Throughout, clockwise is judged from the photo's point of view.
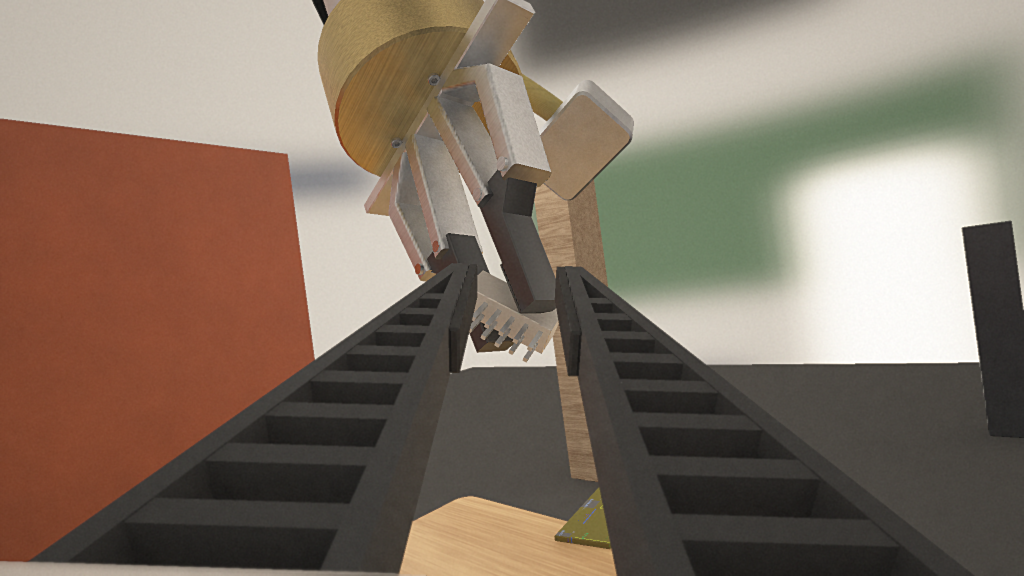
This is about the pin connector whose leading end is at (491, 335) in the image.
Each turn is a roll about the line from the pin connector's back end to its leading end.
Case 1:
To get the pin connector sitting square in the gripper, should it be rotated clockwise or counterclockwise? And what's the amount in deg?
Clockwise, 21.3°
